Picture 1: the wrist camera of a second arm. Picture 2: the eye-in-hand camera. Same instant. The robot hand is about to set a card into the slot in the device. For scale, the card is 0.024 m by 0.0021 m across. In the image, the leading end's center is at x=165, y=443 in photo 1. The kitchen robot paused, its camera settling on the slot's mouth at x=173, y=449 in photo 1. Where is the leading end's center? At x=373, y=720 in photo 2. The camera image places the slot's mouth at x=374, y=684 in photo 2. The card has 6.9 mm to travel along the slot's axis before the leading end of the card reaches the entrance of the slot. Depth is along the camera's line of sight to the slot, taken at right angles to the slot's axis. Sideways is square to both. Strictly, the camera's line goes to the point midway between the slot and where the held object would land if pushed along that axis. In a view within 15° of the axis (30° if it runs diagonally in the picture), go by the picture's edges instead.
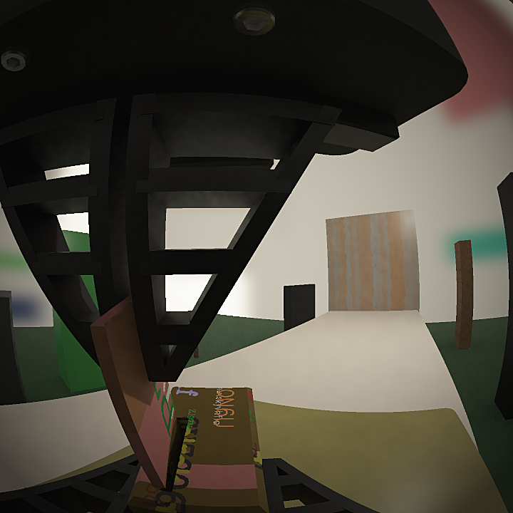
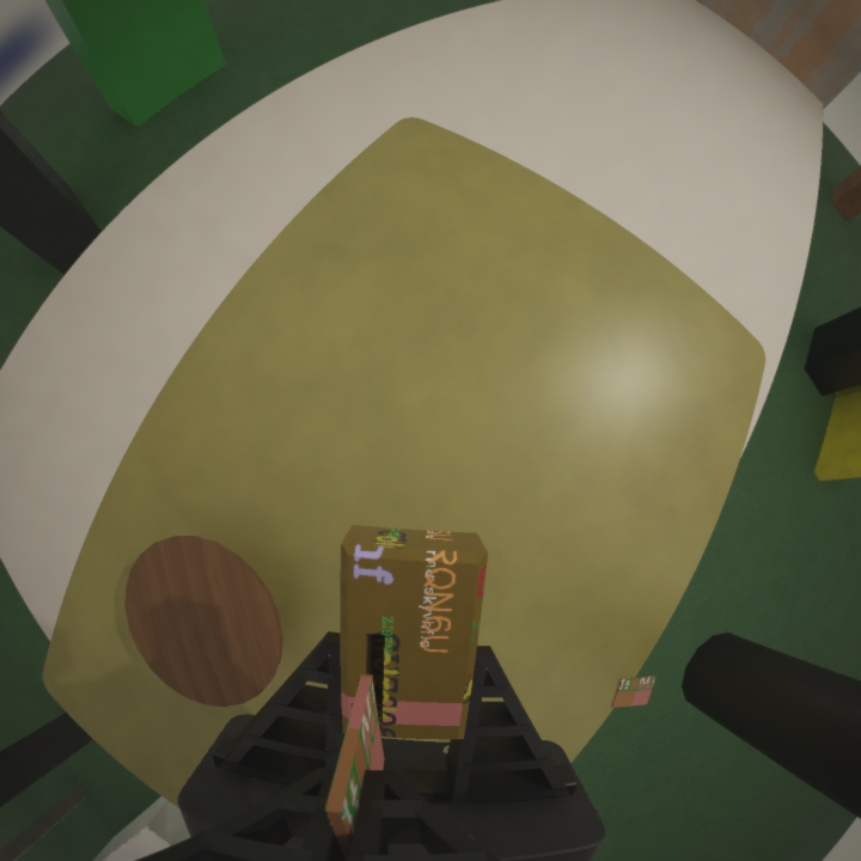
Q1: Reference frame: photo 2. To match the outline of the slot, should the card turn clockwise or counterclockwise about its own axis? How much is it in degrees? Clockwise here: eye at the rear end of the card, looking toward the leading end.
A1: Clockwise, 6°
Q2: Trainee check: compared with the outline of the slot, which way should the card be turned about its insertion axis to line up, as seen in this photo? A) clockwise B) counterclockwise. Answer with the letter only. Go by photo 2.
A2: A
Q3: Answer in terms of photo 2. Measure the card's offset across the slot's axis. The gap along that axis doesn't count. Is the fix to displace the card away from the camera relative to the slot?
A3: No
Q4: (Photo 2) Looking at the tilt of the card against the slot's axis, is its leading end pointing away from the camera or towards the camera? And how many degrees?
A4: Towards, 1°
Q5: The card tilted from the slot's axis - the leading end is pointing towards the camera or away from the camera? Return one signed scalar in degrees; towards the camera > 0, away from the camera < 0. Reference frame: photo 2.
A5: 1
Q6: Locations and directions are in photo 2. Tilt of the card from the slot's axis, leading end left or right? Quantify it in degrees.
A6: Right, 2°
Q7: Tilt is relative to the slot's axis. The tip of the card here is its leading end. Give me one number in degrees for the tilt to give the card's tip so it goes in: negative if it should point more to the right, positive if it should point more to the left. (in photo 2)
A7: +2°
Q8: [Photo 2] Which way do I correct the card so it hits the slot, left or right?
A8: left
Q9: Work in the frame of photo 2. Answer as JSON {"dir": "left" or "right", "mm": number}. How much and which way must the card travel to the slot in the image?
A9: {"dir": "left", "mm": 0.7}
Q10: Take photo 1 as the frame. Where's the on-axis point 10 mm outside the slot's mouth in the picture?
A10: x=165, y=421
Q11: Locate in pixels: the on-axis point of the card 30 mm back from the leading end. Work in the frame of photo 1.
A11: x=130, y=311
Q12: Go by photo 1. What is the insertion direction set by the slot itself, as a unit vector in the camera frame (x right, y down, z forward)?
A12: [0.01, 1.00, 0.05]
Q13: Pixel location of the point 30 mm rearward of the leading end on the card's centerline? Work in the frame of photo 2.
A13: x=350, y=843
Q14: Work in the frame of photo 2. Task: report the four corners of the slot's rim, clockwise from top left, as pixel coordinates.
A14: x=366, y=633, x=385, y=635, x=382, y=728, x=365, y=726
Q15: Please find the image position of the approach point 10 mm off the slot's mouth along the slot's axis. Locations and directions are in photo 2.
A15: x=370, y=714
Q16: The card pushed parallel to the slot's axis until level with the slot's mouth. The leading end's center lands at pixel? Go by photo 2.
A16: x=376, y=699
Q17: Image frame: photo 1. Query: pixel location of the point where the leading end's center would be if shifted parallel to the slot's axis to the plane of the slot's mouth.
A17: x=172, y=462
